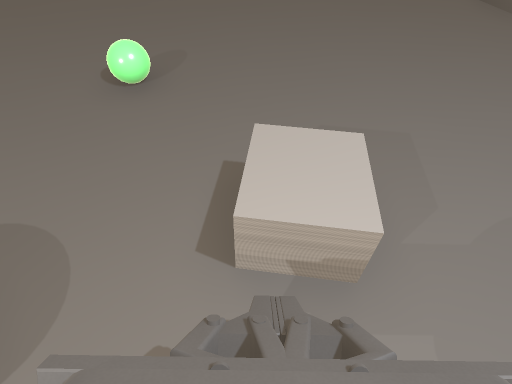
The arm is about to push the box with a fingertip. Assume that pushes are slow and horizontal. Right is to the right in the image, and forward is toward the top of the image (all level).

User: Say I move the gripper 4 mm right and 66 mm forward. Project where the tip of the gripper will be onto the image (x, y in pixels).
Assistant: [277, 193]

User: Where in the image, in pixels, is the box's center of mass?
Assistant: [302, 197]

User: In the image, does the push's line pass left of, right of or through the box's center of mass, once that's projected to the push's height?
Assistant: Left of it

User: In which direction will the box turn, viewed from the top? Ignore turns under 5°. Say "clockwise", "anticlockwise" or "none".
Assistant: clockwise
